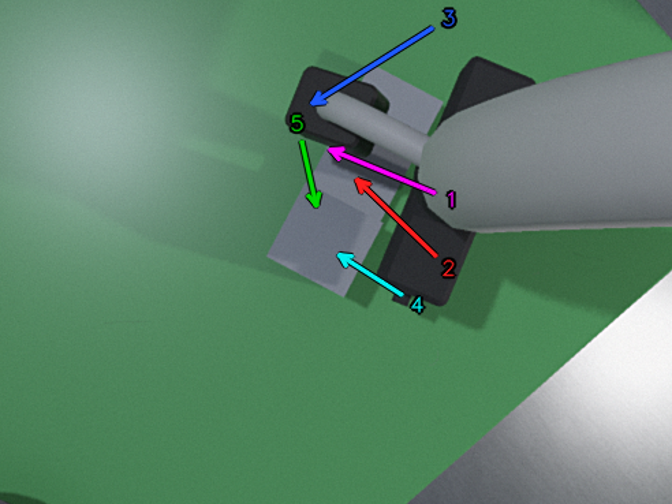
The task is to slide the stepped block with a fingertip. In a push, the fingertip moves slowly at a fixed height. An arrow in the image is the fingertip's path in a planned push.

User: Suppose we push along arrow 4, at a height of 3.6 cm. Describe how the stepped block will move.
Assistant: It slides, and turns clockwise by about 10° (seen from above).
